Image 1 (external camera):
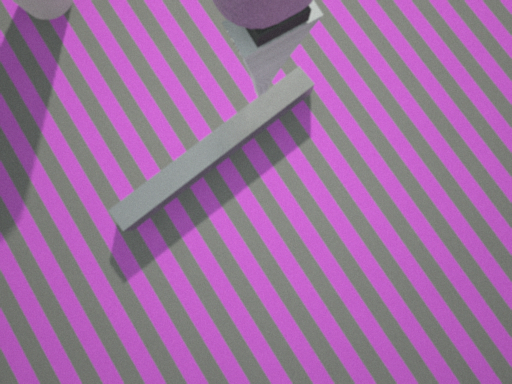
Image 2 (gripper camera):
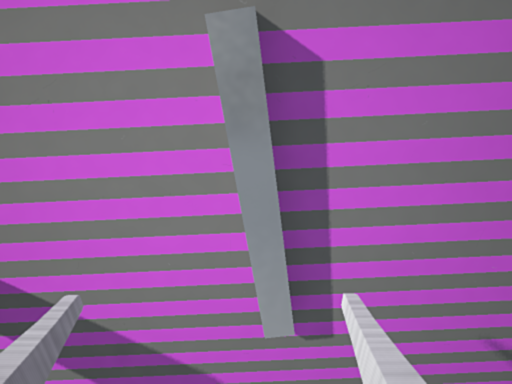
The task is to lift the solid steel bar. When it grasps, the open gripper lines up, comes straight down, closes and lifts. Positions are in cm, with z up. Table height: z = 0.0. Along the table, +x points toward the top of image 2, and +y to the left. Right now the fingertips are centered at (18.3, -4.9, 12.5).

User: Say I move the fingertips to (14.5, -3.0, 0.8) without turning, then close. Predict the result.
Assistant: A finger hits the solid steel bar on the way in.

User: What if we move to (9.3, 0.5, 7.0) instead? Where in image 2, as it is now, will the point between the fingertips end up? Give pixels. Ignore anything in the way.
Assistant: (139, 343)

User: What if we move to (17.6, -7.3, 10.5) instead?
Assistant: (292, 268)

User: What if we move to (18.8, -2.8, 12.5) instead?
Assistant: (134, 286)

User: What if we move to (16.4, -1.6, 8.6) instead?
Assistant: (147, 261)

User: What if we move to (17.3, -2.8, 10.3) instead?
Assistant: (164, 272)

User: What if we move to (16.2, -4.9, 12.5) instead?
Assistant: (217, 349)

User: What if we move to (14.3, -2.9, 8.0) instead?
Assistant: (185, 289)

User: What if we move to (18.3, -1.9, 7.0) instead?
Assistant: (159, 202)
